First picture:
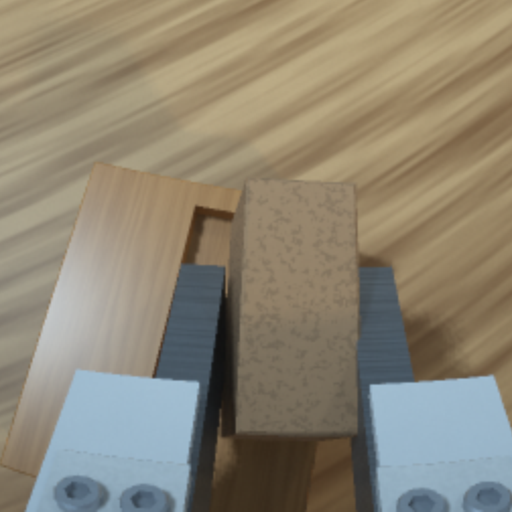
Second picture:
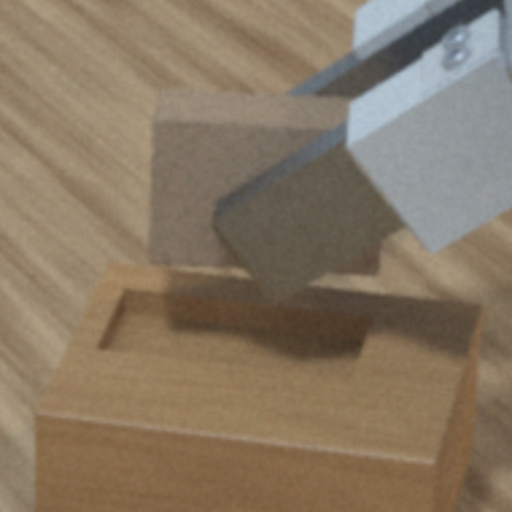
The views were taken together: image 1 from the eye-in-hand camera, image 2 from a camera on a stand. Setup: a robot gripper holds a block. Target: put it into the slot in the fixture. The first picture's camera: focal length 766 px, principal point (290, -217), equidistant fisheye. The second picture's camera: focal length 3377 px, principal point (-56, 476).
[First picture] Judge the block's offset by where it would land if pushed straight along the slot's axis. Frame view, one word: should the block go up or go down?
up

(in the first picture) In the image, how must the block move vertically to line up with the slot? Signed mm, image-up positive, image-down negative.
+5.2 mm

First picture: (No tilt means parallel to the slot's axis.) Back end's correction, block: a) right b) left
b

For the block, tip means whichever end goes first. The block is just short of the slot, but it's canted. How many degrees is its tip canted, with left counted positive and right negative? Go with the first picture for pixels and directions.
+8.5°

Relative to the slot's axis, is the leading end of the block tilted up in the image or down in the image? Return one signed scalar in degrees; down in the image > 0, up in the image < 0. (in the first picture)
-1.0

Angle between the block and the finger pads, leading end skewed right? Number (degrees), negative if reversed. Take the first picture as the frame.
-8.5

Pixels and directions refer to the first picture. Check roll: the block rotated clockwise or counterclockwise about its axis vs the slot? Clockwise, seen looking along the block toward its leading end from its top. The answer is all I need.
Counterclockwise

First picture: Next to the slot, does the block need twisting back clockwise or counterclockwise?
clockwise
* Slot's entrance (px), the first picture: (227, 318)
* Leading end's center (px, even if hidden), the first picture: (274, 332)
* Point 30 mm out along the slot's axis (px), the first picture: (216, 287)
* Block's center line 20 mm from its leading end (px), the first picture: (291, 314)
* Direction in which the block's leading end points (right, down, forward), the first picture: [-0.16, 0.76, 0.62]
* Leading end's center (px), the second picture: (264, 254)
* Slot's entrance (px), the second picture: (235, 332)
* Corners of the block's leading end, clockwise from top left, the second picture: (157, 232), (377, 244), (375, 276), (150, 264)
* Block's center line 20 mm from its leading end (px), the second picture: (269, 159)
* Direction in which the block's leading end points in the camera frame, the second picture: [-0.01, 0.91, 0.41]
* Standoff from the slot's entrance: 12.5 mm
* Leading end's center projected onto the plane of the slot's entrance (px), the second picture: (263, 308)
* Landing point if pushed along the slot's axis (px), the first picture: (275, 342)
